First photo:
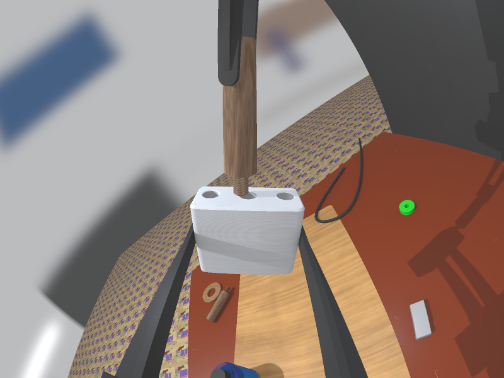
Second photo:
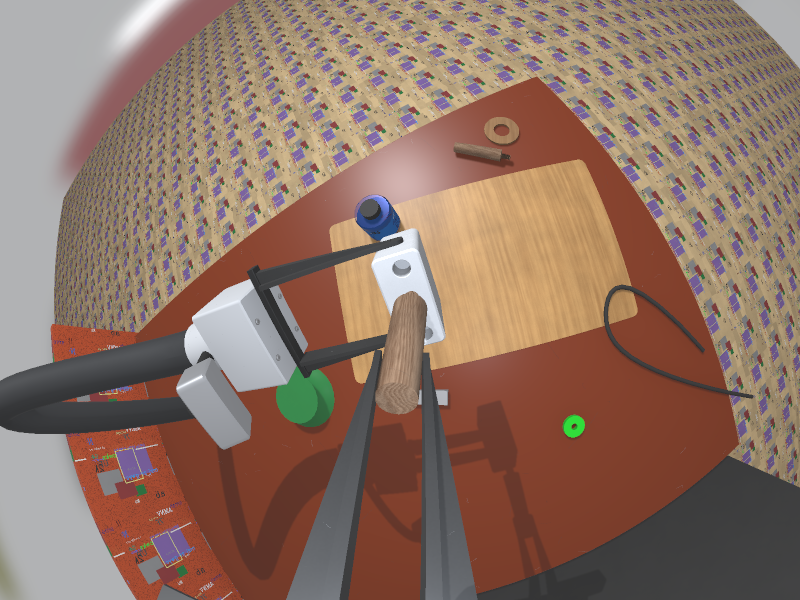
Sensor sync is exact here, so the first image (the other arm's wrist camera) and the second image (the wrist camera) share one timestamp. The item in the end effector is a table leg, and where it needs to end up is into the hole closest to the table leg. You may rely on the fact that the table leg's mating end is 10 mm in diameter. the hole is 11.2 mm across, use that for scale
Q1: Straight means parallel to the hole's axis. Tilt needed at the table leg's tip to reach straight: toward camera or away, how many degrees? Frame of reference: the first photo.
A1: Toward, 2.7°
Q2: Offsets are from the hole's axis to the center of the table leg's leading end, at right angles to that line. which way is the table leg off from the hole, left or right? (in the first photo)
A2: left
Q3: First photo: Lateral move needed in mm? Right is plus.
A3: 4.6 mm
